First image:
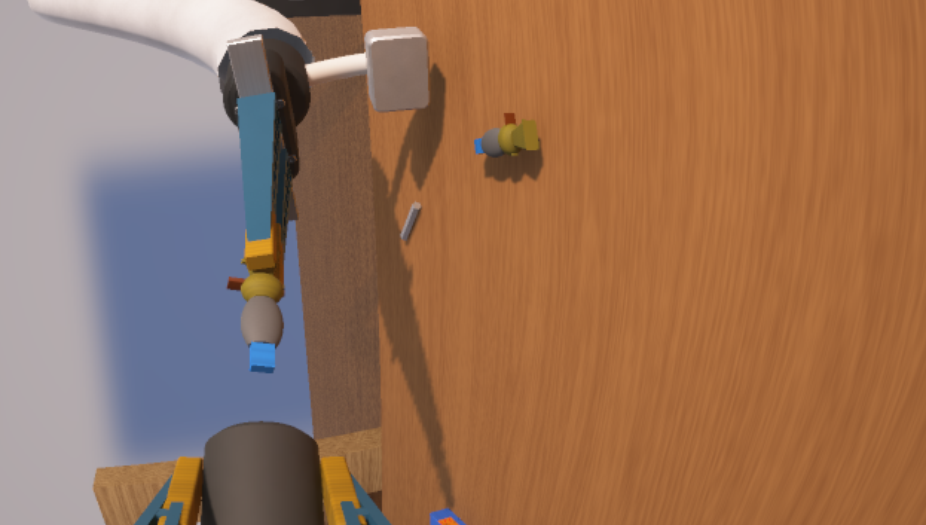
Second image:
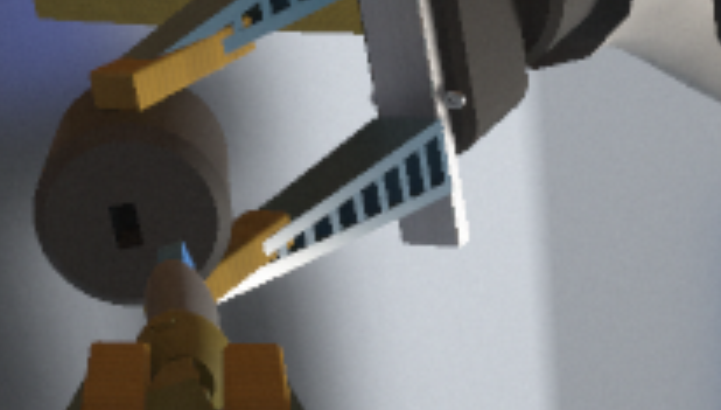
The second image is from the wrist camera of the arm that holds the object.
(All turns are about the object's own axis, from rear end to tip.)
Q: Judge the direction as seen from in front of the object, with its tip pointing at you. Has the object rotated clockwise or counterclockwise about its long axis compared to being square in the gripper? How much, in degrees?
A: clockwise, 22°

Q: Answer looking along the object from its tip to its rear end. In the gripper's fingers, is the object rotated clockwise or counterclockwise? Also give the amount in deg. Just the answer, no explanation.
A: clockwise, 22°

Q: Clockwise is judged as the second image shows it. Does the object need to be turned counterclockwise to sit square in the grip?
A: no
